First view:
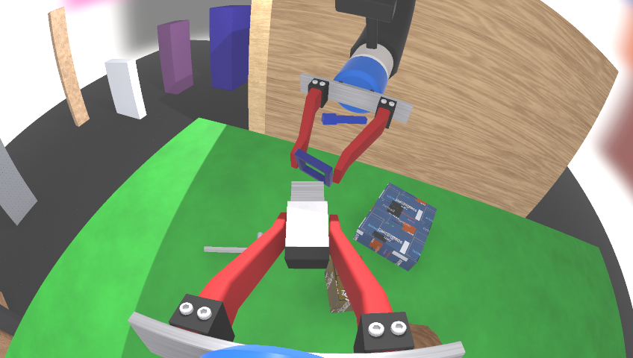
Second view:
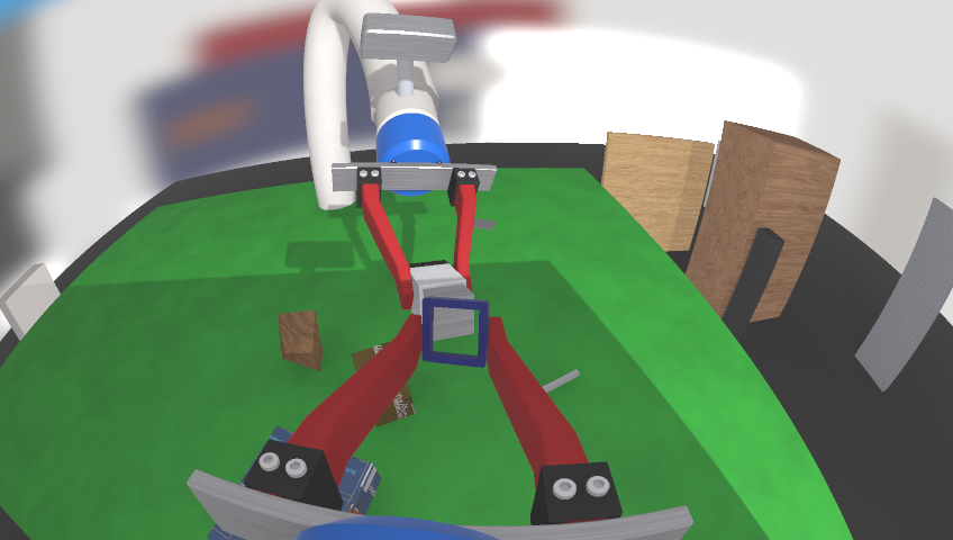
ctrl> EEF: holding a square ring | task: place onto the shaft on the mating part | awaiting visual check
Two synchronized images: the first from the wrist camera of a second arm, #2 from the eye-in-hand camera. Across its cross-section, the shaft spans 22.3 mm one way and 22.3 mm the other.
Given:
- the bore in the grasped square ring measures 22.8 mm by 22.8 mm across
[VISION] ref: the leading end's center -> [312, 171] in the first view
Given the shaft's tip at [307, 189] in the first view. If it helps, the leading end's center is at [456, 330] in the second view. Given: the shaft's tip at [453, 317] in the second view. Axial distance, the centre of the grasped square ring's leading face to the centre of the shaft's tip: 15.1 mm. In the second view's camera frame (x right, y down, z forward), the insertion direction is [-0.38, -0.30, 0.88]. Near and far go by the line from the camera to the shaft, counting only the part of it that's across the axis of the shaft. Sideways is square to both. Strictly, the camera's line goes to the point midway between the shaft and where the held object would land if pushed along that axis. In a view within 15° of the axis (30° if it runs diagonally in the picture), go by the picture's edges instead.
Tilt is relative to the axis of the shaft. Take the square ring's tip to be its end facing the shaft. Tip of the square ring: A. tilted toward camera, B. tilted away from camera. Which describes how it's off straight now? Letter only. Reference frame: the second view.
B
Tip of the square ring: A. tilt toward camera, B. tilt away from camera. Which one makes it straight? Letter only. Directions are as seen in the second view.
A
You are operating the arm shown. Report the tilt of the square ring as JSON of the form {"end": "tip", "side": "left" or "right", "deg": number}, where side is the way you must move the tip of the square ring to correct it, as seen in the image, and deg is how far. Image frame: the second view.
{"end": "tip", "side": "left", "deg": 20}
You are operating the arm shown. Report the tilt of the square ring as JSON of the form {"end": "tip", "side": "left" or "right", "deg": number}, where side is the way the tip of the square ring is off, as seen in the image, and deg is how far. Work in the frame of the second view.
{"end": "tip", "side": "right", "deg": 20}
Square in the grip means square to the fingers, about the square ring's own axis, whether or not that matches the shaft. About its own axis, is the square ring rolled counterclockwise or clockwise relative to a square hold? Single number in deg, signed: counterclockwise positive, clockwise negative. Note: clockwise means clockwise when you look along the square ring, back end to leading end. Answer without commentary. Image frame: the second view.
0
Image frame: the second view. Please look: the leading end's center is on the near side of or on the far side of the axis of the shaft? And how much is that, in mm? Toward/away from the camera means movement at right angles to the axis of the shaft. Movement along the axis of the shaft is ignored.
3.0 mm to the near side
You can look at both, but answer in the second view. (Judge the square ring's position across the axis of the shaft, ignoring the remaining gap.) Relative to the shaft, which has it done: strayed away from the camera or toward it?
toward
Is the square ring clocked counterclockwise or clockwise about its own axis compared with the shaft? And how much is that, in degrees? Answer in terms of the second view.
3° clockwise
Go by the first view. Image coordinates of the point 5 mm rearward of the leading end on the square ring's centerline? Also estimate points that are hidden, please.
[316, 166]
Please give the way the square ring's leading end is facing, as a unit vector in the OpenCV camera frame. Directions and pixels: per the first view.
[-0.55, 0.80, -0.25]
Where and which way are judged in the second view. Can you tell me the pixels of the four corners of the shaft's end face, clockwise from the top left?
[431, 300], [474, 294], [474, 333], [433, 340]
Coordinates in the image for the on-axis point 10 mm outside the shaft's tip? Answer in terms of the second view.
[460, 326]
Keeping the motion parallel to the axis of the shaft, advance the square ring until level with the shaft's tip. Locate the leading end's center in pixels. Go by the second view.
[446, 316]
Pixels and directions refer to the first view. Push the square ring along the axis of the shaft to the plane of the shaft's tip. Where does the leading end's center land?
[312, 188]
